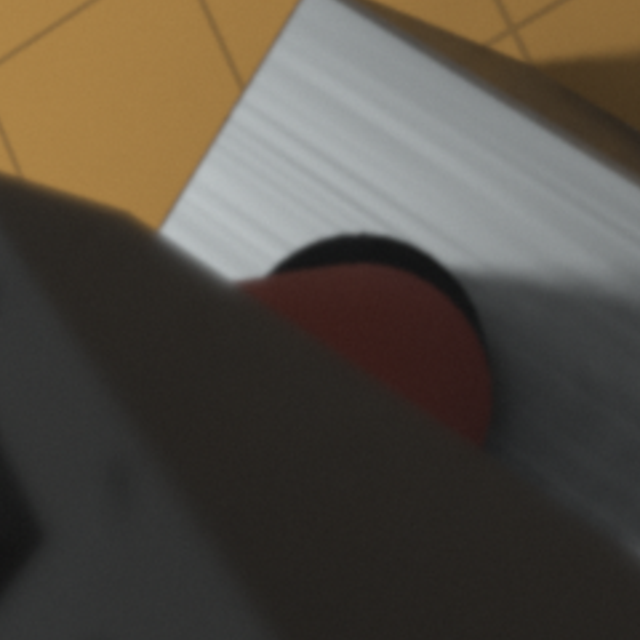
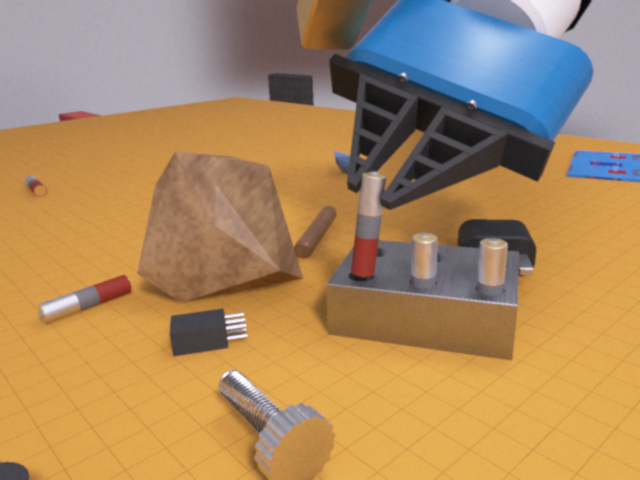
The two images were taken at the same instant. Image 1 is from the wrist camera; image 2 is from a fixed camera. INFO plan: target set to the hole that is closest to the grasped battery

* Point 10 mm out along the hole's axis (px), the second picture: (361, 255)
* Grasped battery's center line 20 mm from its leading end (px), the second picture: (367, 229)
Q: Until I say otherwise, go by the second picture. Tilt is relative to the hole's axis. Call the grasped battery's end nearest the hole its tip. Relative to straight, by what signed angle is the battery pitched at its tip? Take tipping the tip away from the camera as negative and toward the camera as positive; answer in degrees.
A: +4°
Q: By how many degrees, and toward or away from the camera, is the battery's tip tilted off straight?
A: 4 degrees, toward the camera.
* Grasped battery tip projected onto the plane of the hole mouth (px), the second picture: (362, 274)
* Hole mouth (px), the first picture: (353, 370)
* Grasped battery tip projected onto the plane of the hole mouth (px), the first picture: (376, 392)
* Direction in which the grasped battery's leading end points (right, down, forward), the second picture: [-0.09, 0.95, 0.30]
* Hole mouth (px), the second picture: (361, 275)
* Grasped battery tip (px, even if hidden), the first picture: (368, 391)
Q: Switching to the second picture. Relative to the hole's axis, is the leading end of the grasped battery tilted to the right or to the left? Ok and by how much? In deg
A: 7° left
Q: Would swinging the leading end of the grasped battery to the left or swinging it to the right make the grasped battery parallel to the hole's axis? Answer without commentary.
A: Right
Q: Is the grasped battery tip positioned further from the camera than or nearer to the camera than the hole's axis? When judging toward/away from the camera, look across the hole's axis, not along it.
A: Further
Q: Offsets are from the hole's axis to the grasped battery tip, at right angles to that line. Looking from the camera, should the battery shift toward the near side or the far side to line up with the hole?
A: Near side
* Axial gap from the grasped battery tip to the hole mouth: 1 mm
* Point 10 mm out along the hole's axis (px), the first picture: (245, 355)
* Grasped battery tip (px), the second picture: (362, 272)
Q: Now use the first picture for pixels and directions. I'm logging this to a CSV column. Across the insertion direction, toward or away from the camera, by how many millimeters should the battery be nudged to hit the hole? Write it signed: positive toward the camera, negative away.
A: -1
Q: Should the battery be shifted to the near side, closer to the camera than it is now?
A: No
